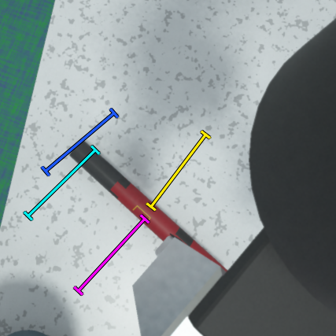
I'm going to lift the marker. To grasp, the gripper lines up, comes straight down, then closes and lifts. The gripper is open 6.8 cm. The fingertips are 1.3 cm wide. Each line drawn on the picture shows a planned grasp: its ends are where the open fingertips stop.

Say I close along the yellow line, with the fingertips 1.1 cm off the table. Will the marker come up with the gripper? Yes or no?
No
